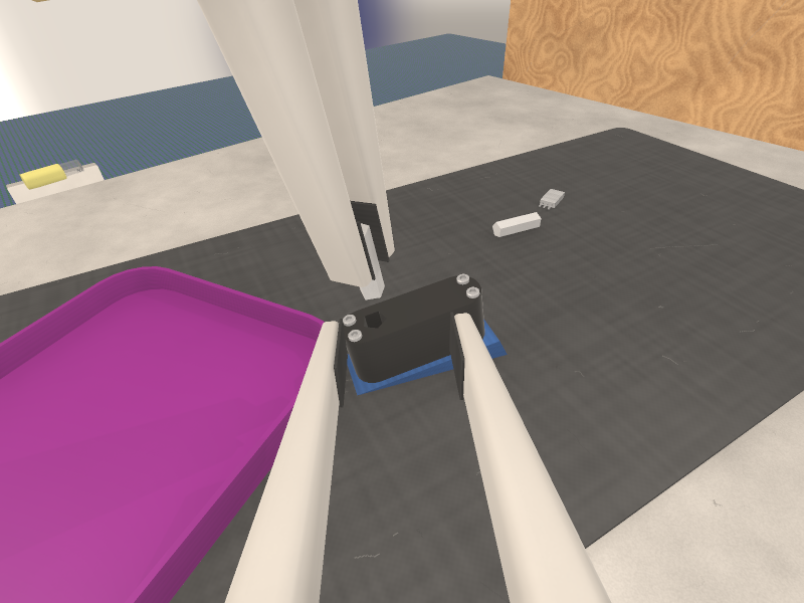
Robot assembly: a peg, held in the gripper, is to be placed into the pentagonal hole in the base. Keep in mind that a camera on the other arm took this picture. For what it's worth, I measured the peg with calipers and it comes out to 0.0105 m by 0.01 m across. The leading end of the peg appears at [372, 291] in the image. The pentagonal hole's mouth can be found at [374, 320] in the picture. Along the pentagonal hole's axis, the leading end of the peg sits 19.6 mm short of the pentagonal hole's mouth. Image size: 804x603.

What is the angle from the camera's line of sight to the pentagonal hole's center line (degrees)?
47.2

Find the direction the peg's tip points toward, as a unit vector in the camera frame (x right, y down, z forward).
[0.15, 0.66, 0.74]

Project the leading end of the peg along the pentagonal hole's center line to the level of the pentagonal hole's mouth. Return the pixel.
[381, 323]

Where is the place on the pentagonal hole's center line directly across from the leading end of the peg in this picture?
[364, 287]

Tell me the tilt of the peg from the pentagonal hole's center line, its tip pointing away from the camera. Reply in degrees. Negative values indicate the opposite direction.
5.9

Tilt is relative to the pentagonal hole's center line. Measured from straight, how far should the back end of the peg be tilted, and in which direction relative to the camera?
5.9°, away from the camera

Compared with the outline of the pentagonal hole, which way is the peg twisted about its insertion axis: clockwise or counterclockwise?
It's twisted counterclockwise.

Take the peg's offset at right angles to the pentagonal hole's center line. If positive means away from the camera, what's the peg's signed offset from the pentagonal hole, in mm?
-4 mm

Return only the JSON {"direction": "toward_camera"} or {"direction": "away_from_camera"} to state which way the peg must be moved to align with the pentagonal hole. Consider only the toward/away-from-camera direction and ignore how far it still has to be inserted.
{"direction": "away_from_camera"}

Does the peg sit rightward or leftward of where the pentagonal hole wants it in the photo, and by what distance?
Rightward, 3 mm

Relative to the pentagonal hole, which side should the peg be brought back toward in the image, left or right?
Left

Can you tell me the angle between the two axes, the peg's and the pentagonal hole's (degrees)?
5.9
